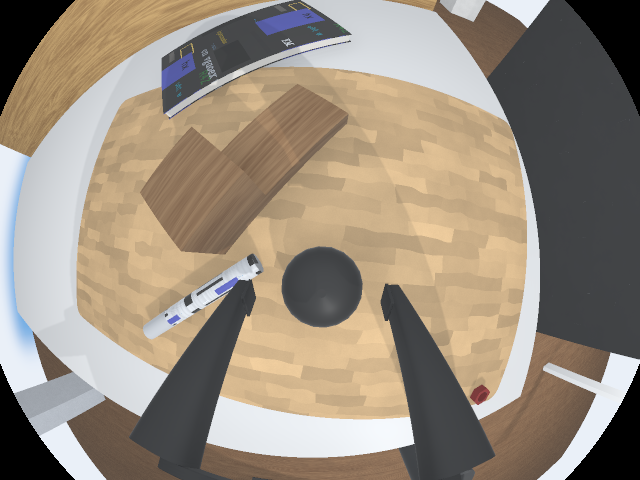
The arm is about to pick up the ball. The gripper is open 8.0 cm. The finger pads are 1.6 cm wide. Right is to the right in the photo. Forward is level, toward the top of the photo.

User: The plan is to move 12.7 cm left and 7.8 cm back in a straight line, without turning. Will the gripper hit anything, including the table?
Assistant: Yes.
